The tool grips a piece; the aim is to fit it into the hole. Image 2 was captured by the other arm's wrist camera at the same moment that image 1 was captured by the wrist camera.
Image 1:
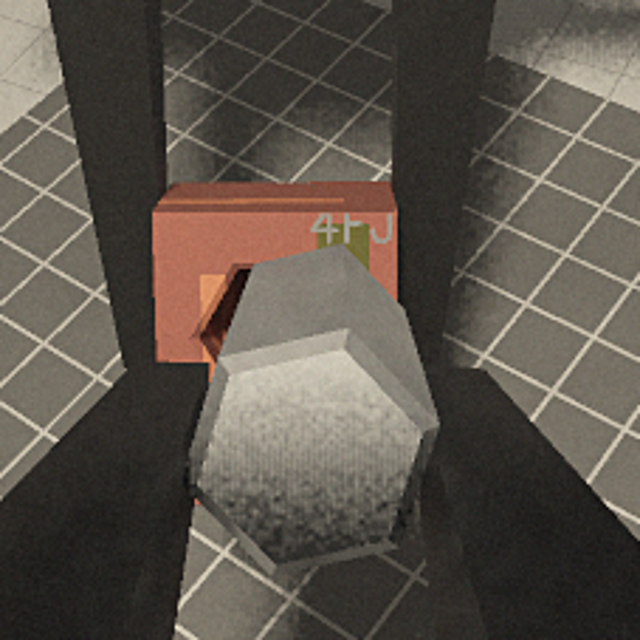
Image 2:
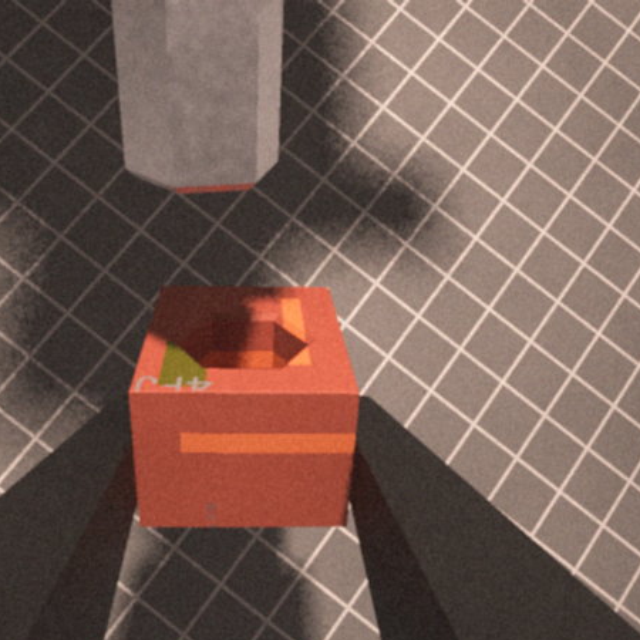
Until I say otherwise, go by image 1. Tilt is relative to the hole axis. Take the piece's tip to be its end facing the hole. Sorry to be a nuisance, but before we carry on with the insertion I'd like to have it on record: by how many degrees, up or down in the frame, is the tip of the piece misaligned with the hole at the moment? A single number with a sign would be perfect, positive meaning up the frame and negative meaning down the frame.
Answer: -4.6°
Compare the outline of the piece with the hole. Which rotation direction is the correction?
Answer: Clockwise
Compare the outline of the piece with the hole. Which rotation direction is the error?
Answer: Counterclockwise
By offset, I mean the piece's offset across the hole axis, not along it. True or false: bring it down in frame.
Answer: True
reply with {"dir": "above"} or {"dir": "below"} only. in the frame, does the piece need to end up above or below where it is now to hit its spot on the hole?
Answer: {"dir": "below"}
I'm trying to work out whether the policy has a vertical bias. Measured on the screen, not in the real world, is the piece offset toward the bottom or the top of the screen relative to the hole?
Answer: Top
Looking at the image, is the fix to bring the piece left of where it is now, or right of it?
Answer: The fix is to bring it left.
